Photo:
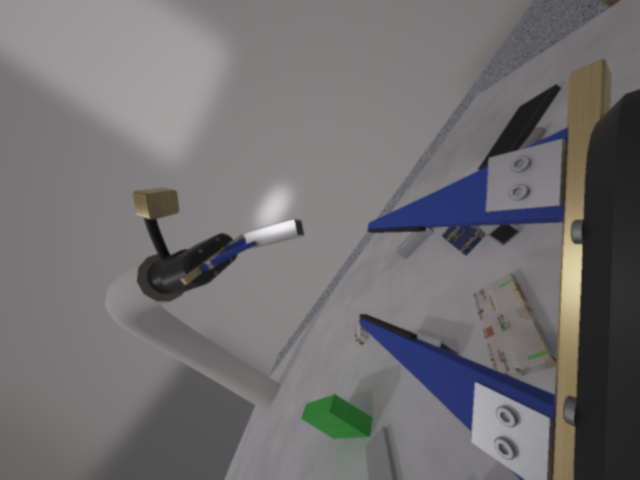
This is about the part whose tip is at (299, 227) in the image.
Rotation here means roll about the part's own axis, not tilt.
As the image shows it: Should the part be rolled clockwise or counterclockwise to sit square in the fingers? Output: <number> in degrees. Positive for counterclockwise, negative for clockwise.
25
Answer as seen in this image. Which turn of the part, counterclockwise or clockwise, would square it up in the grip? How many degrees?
Counterclockwise, 25°
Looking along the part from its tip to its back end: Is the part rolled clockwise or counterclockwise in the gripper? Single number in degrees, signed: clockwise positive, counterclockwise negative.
25
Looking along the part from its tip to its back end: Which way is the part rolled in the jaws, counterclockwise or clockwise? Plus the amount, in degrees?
Clockwise, 25°
